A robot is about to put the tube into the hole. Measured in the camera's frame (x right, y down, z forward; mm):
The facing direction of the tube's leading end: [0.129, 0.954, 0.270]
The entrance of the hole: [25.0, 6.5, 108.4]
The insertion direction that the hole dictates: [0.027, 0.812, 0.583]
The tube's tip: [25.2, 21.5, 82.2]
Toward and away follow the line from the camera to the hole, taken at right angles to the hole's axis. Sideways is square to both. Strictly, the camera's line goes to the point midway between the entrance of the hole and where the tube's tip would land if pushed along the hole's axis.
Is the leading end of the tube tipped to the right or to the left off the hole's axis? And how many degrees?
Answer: right, 11.8°

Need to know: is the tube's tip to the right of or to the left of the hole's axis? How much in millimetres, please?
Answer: right, 9.8 mm

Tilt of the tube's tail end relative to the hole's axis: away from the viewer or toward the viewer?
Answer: away

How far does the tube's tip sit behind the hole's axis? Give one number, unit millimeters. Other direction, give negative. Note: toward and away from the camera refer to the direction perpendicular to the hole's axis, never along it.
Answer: -28.4
